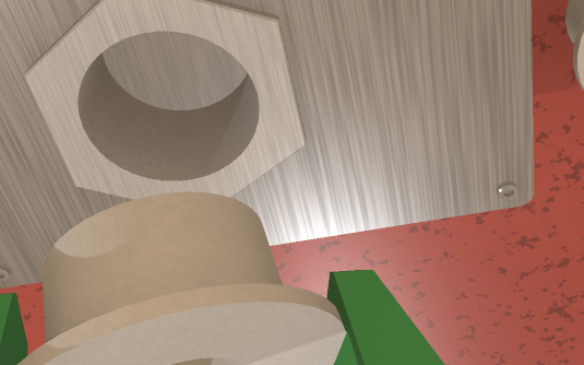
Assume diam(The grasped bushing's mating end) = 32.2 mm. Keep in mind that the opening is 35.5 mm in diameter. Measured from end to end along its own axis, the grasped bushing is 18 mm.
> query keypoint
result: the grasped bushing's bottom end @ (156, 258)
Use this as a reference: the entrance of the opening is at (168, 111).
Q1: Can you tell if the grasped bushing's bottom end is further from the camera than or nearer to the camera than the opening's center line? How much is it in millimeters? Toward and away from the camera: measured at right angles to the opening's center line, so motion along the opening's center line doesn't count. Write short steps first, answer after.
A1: Leading end at (156, 258), opening at (168, 111)
Gap along the axis ≈ 35.7 mm
Pushed straight in, it lands at (174, 113)
Its miss has a component of 1.3 px further from the camera
Scale that way ≈ 4.19 px/mm
Offset = 1.3 / 4.19 = 0.3 mm
Answer: Further, 0.3 mm
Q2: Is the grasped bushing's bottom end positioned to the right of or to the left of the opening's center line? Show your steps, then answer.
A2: Leading end at (156, 258), opening at (168, 111)
Gap along the axis ≈ 35.7 mm
Pushed straight in, it lands at (174, 113)
Its miss has a component of 6.6 px to the right
Scale that way ≈ 5.12 px/mm
Offset = 6.6 / 5.12 = 1.3 mm
Answer: Right
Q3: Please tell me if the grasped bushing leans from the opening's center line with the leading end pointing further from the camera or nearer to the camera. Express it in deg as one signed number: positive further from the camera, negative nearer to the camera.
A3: -12
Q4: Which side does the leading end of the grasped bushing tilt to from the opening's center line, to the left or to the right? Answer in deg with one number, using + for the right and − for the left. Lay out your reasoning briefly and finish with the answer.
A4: Leading end at (156, 258)
10 mm back along its center line: (169, 327)
If it were straight, that would be at (149, 318)
The difference has a component of 21.6 px to the right
At about 7.58 px/mm, that's 21.6 / 7.58 = 2.8 mm
Its rear end leans asin(2.8 / 10) = 16° that way, so its leading end points to the left
Answer: -16
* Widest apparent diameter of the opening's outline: 181 px
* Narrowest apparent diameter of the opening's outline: 148 px
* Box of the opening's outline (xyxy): [78, 31, 258, 180]
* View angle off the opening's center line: 36°
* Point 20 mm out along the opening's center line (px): (158, 181)
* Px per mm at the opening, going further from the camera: 4.2
